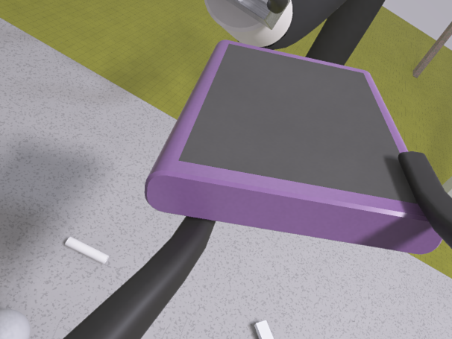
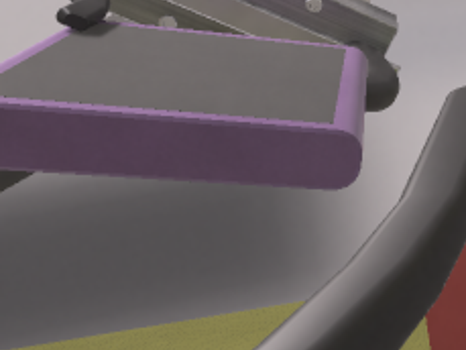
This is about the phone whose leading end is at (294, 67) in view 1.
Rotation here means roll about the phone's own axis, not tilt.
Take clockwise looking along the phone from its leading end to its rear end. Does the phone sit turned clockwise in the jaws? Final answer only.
No
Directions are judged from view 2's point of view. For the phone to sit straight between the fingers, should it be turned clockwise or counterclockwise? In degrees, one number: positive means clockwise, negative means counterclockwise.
18
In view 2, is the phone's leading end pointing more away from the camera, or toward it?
Toward
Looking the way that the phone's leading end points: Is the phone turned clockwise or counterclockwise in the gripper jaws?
Clockwise
